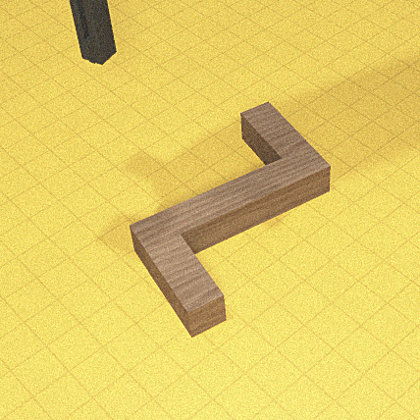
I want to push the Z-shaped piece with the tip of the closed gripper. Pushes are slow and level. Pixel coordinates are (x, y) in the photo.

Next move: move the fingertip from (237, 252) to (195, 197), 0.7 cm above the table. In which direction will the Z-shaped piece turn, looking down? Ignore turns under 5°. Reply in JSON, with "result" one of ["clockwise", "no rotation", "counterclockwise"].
{"result": "clockwise"}
